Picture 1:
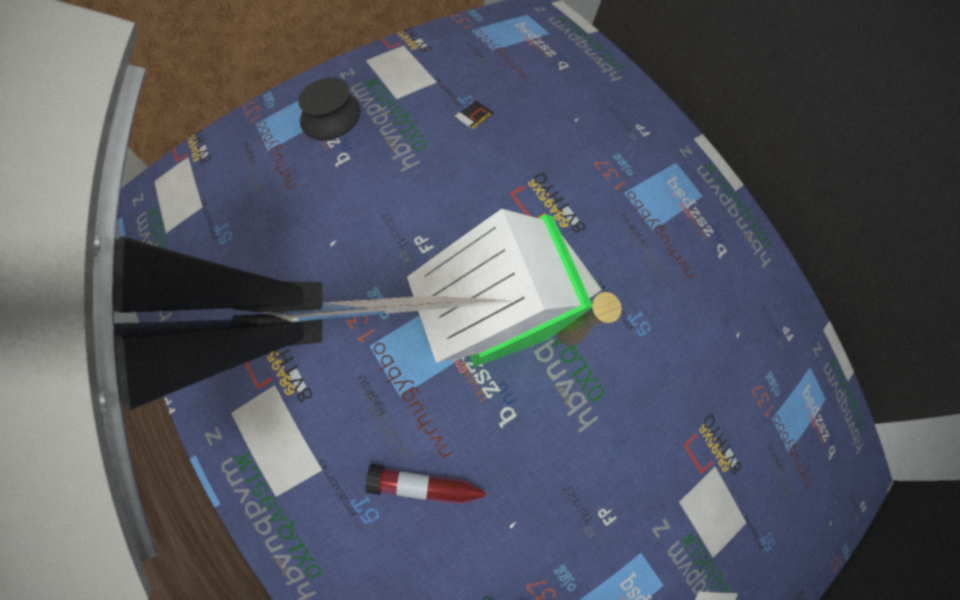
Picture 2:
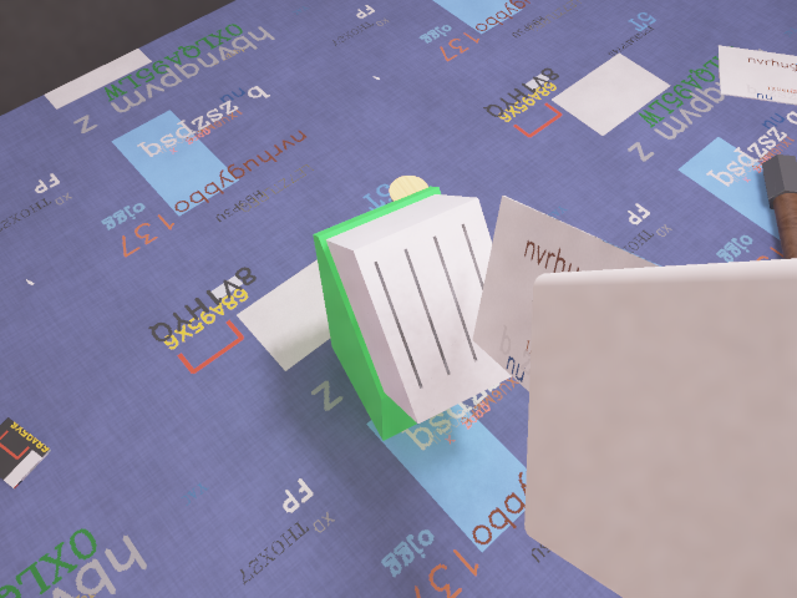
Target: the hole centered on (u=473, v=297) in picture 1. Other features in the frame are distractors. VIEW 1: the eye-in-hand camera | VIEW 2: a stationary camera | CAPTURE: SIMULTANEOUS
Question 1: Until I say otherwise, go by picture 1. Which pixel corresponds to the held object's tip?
(467, 298)

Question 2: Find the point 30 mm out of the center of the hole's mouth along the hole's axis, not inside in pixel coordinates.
(432, 298)

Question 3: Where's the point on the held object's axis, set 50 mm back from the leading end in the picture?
(364, 306)

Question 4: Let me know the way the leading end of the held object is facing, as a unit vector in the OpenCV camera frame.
[0.74, -0.06, 0.67]

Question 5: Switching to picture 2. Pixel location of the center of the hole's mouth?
(455, 300)

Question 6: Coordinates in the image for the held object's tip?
(487, 270)

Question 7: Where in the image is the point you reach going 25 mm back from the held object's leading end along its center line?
(522, 294)

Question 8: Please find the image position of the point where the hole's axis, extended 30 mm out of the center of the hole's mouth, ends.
(491, 315)

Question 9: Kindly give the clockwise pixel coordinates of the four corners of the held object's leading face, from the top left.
(501, 199), (503, 199), (474, 336), (472, 336)

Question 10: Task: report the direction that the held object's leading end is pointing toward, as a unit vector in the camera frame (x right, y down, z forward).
[-0.34, -0.35, 0.87]

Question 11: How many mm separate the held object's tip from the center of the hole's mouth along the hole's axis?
24 mm

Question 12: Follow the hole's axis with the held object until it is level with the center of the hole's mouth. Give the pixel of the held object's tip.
(459, 261)

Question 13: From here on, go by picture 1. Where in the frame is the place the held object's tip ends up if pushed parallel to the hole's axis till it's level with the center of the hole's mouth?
(498, 297)

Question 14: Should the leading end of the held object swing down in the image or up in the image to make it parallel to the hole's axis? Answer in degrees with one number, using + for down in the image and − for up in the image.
1

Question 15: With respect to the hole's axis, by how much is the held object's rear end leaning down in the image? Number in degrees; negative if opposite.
1

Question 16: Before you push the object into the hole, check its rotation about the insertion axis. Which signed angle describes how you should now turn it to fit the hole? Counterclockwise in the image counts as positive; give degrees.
+26°

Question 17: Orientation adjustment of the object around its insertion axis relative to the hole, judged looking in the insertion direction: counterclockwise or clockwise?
counterclockwise

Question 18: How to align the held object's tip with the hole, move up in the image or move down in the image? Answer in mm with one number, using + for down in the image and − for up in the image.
-1

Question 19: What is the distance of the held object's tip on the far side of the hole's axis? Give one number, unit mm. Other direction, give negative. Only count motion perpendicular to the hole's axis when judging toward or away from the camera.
-15

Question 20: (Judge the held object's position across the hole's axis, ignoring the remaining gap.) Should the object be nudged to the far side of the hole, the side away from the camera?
Yes

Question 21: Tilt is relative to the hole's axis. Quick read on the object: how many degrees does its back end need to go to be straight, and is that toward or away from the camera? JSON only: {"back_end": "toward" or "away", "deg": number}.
{"back_end": "toward", "deg": 10}

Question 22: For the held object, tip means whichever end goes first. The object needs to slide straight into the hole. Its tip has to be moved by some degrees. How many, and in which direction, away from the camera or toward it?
10 degrees, away from the camera.
